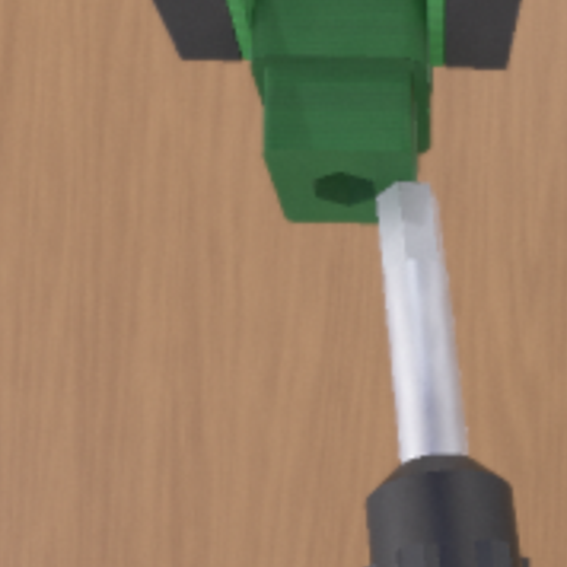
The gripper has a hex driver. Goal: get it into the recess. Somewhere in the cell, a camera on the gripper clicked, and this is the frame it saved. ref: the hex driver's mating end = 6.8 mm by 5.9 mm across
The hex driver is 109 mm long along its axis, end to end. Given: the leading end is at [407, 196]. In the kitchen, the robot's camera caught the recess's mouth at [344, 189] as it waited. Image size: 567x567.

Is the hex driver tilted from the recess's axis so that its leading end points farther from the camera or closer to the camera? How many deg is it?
farther, 9.4°
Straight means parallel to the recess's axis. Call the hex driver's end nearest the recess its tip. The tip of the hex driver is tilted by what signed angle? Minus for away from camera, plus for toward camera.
-9.4°
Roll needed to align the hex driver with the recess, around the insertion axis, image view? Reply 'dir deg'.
cw 13.7
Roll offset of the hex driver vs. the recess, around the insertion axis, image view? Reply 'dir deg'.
ccw 13.7
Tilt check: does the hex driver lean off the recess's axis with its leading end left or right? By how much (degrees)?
left, 5.8°
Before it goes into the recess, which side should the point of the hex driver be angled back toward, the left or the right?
It should be angled back toward the right.
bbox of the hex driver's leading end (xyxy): [381, 180, 432, 211]
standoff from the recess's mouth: 1 mm
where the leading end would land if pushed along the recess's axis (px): [407, 190]
